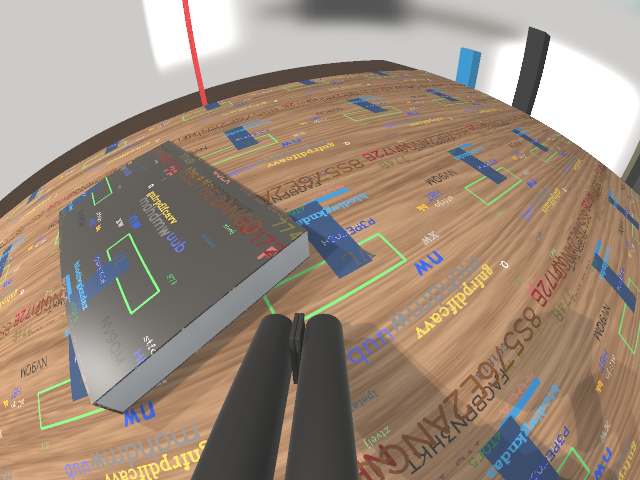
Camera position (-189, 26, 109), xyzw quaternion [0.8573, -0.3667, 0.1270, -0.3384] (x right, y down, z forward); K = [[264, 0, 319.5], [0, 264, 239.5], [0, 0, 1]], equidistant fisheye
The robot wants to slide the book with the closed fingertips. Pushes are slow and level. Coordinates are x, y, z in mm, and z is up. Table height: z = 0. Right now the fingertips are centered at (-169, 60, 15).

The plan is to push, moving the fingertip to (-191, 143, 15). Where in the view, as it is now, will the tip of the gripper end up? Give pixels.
(167, 250)

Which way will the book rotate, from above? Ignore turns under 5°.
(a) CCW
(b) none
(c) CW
b

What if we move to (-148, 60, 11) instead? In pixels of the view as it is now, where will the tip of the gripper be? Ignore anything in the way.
(338, 304)
